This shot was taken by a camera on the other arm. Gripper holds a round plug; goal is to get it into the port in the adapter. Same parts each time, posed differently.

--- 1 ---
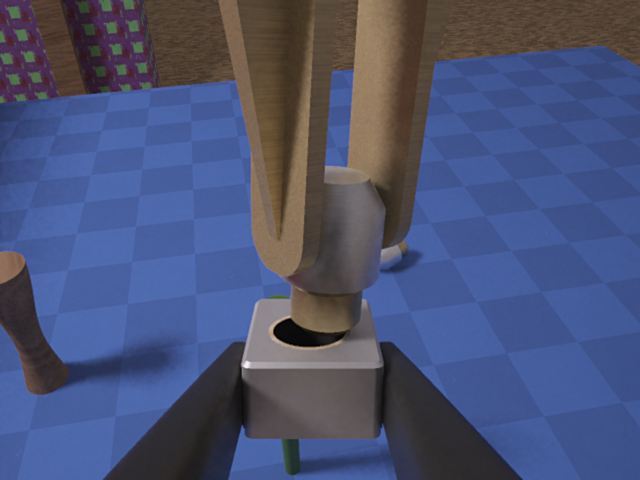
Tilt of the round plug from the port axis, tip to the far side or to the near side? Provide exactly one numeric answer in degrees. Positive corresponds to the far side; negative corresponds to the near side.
4
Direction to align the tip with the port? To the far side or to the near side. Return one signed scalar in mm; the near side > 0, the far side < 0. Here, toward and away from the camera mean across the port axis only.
1.9
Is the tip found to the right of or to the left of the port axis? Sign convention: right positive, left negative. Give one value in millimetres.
3.7
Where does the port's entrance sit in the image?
[309, 330]

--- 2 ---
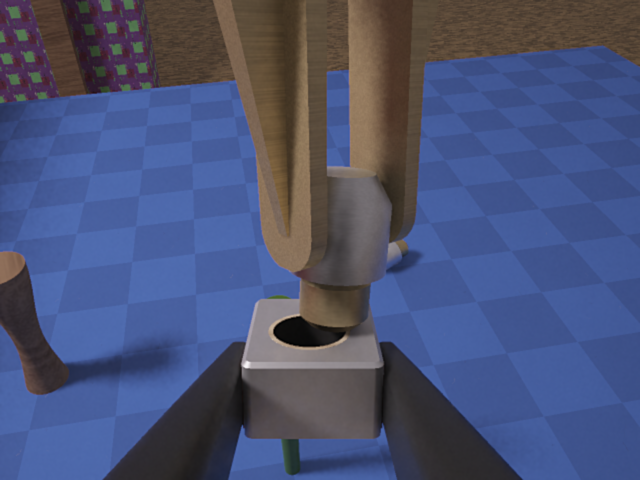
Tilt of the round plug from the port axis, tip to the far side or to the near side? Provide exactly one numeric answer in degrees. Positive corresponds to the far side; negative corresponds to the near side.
-1
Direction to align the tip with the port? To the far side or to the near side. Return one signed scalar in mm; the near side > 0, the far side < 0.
3.9
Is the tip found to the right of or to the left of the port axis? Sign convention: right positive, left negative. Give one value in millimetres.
5.7
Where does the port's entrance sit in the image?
[309, 330]

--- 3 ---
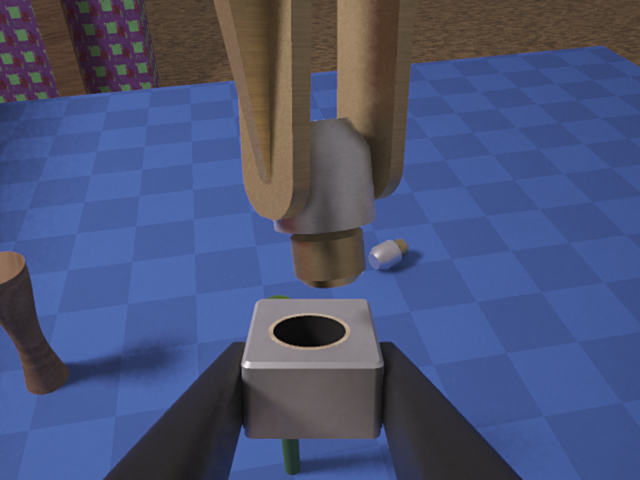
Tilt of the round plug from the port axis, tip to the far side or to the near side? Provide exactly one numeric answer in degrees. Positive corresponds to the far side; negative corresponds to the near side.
-5
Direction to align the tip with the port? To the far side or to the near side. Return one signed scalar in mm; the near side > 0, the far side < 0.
1.8
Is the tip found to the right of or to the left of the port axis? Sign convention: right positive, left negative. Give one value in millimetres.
5.2
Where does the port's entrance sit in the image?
[309, 330]

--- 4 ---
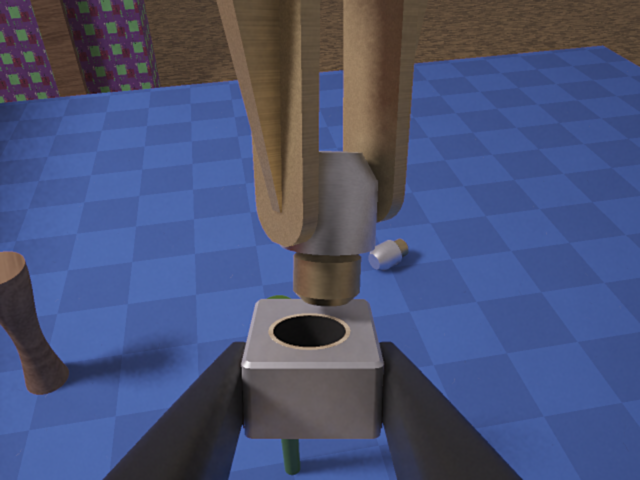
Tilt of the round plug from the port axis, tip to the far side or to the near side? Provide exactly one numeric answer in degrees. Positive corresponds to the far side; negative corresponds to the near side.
-7
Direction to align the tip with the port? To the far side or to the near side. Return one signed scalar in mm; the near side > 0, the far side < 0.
9.8
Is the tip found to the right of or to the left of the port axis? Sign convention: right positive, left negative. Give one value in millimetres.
4.1
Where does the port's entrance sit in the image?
[309, 330]
